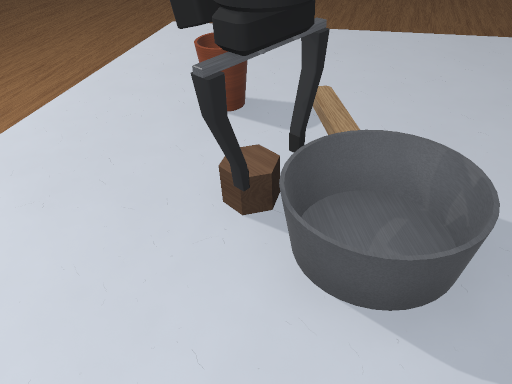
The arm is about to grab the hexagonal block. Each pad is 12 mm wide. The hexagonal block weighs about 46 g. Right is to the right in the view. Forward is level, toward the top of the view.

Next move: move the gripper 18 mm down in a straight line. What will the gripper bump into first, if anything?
Nothing
